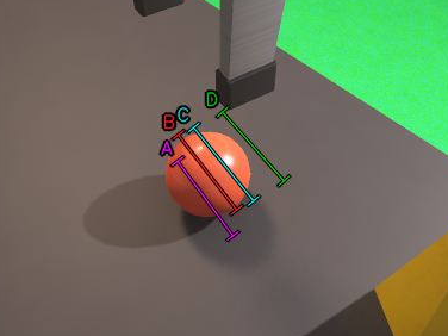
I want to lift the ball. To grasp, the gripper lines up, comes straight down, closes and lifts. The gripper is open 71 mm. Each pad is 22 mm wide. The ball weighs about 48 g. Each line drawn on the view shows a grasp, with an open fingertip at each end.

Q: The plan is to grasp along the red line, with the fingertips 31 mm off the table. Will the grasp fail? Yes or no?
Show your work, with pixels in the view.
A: Open fingertips: (178, 134) and (236, 209)
Way in: clear.
The fingers overlap it by 22 mm from their tips.
Width at the pads: 51 mm
Once gripped, the pads press on it about 10° from head-on.
Weight: about 48 g
Center of mass: (207, 174), 2 mm horizontally from the middle of where it's gripped
The pads can hold that.
Answer: No
